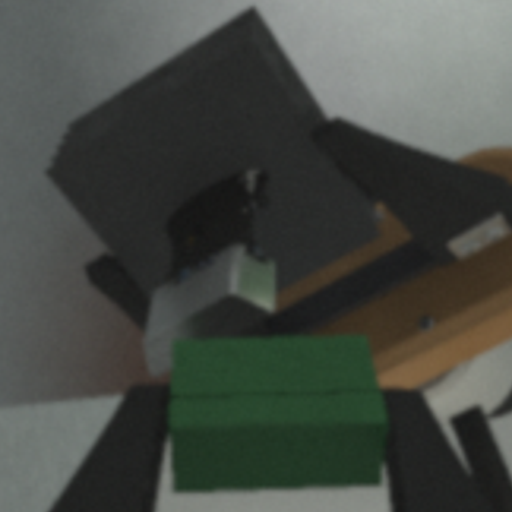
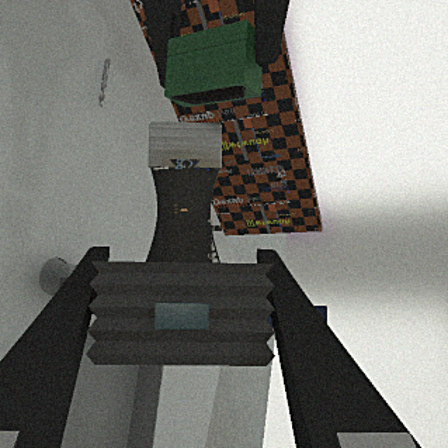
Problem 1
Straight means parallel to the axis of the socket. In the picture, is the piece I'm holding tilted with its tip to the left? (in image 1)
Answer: Yes
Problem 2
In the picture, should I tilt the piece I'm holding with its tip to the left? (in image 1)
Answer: No
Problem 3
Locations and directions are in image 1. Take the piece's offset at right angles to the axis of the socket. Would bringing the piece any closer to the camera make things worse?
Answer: Yes
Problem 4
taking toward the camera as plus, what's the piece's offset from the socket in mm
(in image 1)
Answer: +3 mm
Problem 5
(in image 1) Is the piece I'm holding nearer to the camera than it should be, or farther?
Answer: It's nearer than it should be.
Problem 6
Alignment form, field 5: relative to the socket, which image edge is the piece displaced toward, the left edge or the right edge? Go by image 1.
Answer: Left edge
